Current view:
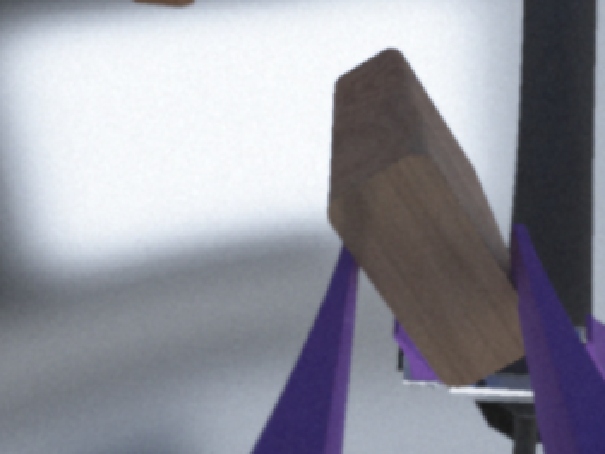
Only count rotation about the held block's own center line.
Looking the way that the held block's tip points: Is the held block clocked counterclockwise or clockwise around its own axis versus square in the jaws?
Counterclockwise
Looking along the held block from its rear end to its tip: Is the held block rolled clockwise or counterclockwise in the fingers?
Counterclockwise
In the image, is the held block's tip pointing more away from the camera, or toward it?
Away
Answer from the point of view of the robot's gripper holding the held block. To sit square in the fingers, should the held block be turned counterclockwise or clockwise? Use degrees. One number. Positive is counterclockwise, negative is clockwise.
-31
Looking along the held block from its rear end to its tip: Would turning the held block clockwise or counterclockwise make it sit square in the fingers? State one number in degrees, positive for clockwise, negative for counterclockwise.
31
